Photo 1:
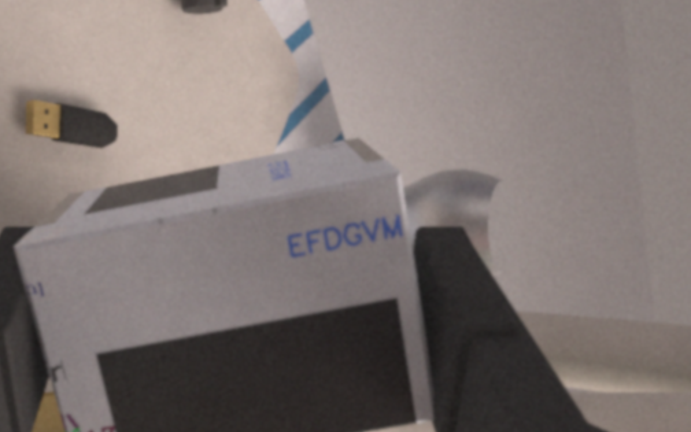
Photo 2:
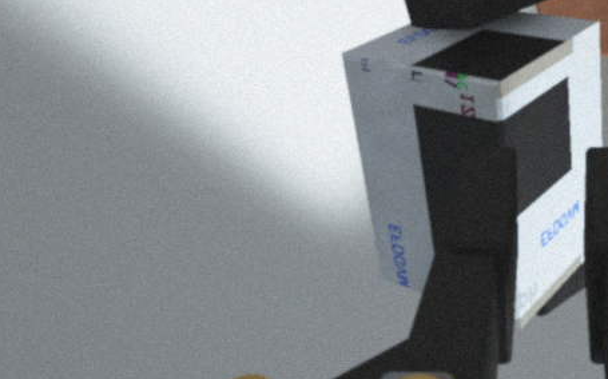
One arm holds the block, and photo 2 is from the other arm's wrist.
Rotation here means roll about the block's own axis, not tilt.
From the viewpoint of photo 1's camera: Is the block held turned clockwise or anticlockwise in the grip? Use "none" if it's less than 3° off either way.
Anticlockwise
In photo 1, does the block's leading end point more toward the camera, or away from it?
Away
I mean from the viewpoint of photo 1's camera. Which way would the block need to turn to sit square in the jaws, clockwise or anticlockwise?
Clockwise
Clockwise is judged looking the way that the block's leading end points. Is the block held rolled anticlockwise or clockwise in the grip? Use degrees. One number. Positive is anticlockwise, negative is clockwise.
11
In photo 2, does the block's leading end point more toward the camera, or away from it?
Toward
